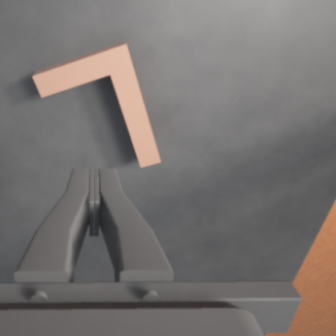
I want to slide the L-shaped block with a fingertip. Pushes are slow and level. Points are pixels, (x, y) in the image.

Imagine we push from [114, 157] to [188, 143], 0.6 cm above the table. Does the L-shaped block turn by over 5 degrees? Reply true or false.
true
